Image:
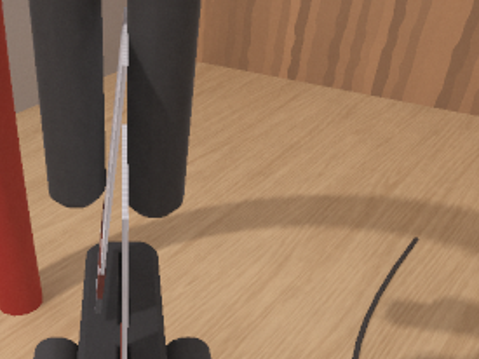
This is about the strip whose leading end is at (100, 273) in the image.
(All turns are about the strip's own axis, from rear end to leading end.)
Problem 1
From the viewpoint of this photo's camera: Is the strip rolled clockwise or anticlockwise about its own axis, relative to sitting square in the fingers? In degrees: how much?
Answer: 13° anticlockwise
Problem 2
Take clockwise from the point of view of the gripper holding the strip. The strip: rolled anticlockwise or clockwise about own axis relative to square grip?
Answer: anticlockwise
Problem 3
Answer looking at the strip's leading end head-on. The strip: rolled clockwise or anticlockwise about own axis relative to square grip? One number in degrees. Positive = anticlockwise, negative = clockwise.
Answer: -13
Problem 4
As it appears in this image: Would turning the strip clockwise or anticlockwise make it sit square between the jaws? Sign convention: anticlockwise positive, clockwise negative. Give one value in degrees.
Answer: -13
